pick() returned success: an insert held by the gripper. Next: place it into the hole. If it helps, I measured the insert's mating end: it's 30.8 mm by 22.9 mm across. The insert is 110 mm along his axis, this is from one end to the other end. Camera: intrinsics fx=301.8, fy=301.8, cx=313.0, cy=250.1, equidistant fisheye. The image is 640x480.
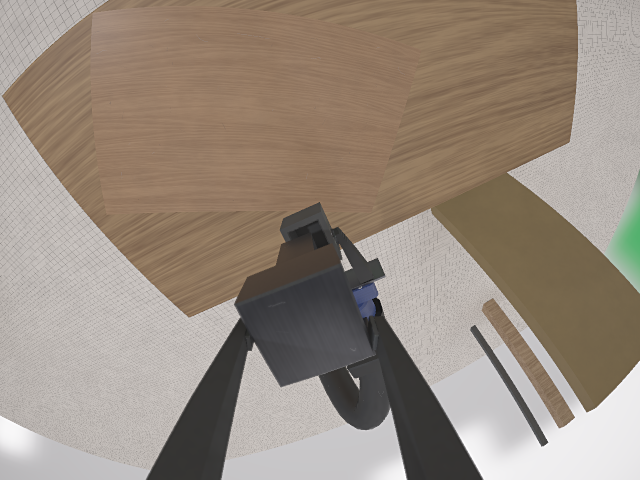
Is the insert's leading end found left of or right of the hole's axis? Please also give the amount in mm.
left, 5.6 mm

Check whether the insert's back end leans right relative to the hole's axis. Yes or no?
yes

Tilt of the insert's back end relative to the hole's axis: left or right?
right

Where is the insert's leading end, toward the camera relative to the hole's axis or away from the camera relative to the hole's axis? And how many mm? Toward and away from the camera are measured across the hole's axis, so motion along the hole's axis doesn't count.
away, 4.6 mm

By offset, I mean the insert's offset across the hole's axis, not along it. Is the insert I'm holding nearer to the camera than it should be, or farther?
It's farther than it should be.

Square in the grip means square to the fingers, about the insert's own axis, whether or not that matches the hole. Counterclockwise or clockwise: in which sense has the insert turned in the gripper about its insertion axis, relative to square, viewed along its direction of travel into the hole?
Counterclockwise

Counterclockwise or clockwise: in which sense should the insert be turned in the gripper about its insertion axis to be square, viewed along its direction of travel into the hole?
Clockwise

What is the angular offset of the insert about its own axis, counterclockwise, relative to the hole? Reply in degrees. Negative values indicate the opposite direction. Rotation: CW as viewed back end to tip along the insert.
-3

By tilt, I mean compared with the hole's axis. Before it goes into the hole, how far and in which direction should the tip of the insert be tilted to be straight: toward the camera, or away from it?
8° toward the camera
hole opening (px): [311, 245]
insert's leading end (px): [303, 257]
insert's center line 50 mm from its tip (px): [305, 280]
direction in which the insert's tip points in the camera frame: [-0.04, -0.25, 0.97]
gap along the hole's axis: 13.3 mm
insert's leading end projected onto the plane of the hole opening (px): [304, 250]
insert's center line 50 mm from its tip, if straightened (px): [302, 291]
